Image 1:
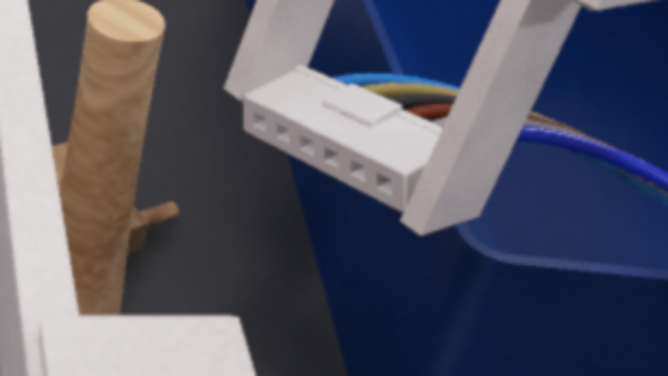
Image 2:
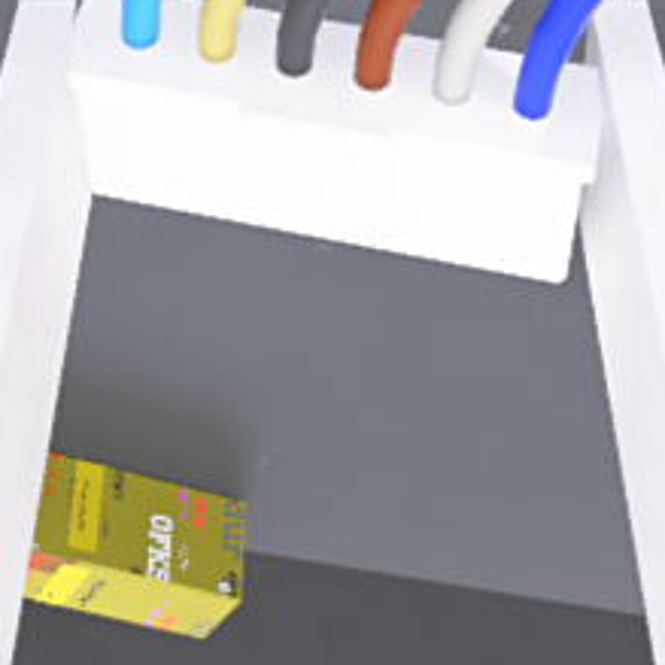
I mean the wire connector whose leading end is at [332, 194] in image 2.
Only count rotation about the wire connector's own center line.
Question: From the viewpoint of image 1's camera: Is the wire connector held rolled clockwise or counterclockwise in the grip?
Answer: counterclockwise
